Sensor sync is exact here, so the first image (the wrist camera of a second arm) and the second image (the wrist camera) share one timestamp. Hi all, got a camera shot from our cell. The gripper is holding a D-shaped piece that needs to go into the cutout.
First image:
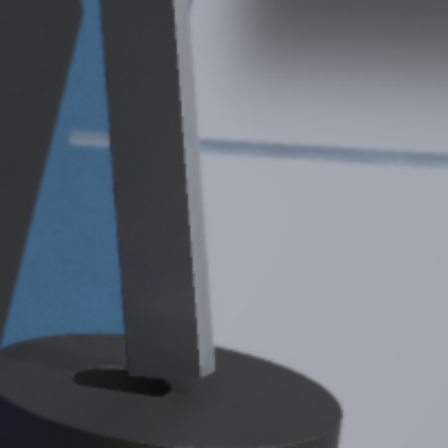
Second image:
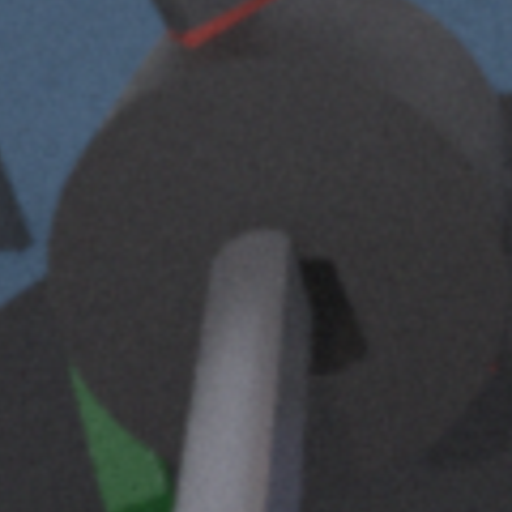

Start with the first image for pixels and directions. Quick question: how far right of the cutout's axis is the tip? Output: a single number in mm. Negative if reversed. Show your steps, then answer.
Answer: Tip at (171, 370), cutout at (121, 381)
Gap along the axis ≈ 1.9 mm
Pushed straight in, it lands at (169, 383)
Its miss has a component of 47.6 px right
Scale that way ≈ 7.28 px/mm
Offset = 47.6 / 7.28 = 6.5 mm
Answer: 6.5
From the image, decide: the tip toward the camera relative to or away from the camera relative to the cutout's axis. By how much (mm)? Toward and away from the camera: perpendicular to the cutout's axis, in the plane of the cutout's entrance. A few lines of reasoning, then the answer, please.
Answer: The first image: tip at (171, 370), cutout at (121, 381)
The second image: tip at (268, 280), cutout at (314, 319)
Let g be the gap along the axis, d the offset away from the first image's camera, and s the offset to the right in the first image
s ≈ 6.5 mm
In the first image it looks 2.3 mm out along the axis: 0.96 g + 0.29 d - 0.01 s = 2.3
In the second image it looks -5.6 mm across the axis (right is positive): -0.77 d - 0.64 s = -5.6
Solving: g = 1.9 mm, d = 1.9 mm
Answer: Away, 1.9 mm
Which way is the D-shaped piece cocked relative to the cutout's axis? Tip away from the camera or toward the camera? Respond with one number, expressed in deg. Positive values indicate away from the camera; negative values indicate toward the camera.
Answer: -1
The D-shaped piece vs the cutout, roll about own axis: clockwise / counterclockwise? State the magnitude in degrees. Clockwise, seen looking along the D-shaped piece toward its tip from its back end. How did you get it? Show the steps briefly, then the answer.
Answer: Across its tip, its midline runs from (129, 370) to (214, 370)
Matched to the cutout, that would run from (128, 371) to (214, 368)
So it's rolled about 9° clockwise
Answer: Clockwise, 9°
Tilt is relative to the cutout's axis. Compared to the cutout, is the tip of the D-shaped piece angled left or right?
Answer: Right.
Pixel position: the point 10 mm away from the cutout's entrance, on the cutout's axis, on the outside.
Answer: (129, 310)
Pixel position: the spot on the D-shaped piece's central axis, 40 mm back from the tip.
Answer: (149, 80)
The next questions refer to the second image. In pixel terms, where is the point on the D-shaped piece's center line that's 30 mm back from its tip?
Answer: (251, 450)
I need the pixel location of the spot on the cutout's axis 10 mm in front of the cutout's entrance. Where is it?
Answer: (304, 356)
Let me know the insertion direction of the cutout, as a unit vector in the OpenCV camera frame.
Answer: [0.19, -0.30, 0.94]
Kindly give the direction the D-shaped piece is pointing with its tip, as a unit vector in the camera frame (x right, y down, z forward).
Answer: [0.13, -0.46, 0.88]
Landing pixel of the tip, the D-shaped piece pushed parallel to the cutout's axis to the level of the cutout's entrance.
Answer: (270, 273)
